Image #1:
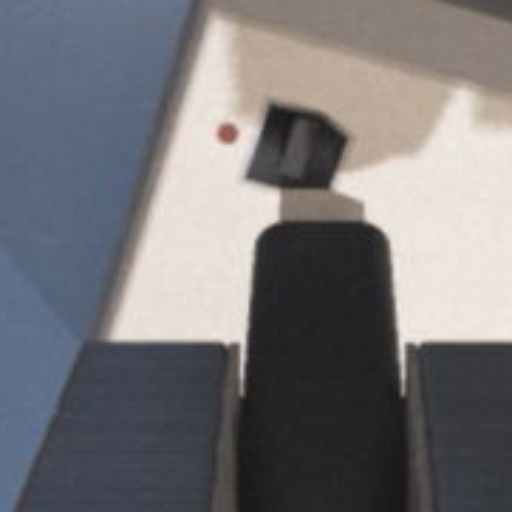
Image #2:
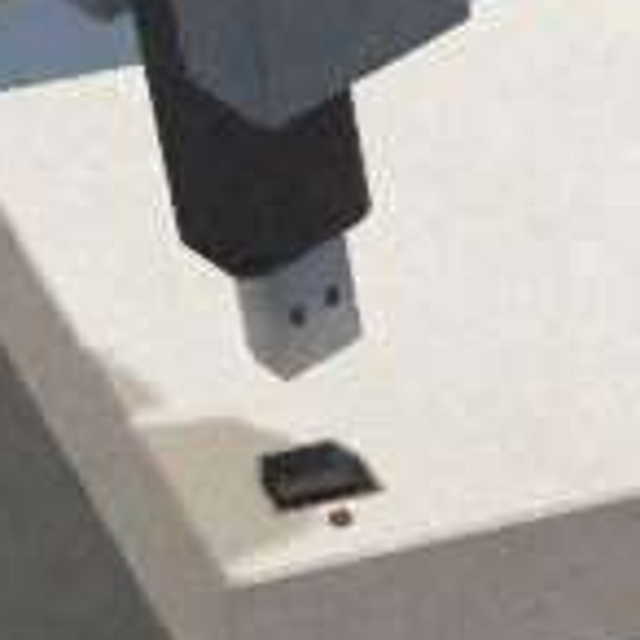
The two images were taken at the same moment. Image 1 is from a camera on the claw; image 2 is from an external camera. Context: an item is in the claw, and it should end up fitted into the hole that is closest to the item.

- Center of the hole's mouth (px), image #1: (298, 152)
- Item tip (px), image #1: (322, 230)
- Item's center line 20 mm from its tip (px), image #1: (322, 349)
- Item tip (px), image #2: (298, 344)
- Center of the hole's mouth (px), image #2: (312, 475)
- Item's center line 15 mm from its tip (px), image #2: (270, 195)
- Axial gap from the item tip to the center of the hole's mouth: 11.2 mm
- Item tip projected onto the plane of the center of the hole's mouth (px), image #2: (300, 457)
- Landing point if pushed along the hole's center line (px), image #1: (327, 160)
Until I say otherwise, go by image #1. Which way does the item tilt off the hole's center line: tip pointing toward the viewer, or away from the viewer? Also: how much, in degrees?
Away, 8°
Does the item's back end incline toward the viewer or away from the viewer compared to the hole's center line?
Toward
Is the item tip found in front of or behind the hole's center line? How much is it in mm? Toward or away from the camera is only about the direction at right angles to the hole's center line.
Behind, 0.6 mm
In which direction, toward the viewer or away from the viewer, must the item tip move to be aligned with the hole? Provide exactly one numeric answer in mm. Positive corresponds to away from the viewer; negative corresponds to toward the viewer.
-0.6
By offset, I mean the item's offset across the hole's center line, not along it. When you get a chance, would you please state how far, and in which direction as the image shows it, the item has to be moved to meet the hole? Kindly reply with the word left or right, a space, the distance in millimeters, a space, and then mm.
left 2.7 mm
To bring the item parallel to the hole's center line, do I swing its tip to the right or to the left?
Right
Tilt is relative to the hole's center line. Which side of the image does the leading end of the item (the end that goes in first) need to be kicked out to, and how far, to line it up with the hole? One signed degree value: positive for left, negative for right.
-2°
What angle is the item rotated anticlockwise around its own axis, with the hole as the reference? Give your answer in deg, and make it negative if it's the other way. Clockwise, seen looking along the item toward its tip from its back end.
17
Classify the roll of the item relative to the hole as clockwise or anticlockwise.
Anticlockwise
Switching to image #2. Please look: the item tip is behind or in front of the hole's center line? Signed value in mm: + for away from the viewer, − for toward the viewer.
2.6
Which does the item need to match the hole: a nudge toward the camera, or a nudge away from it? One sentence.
It needs a nudge toward the camera.
